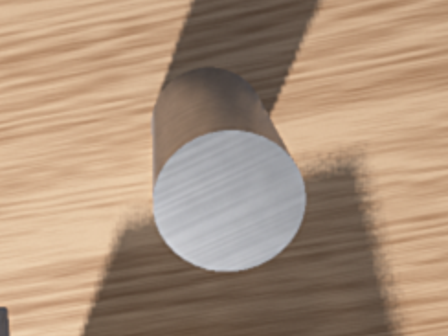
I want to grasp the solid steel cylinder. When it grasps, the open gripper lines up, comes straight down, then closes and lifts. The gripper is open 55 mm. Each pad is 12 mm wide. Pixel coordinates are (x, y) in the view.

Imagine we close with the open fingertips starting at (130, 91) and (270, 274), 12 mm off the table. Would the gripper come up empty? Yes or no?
No
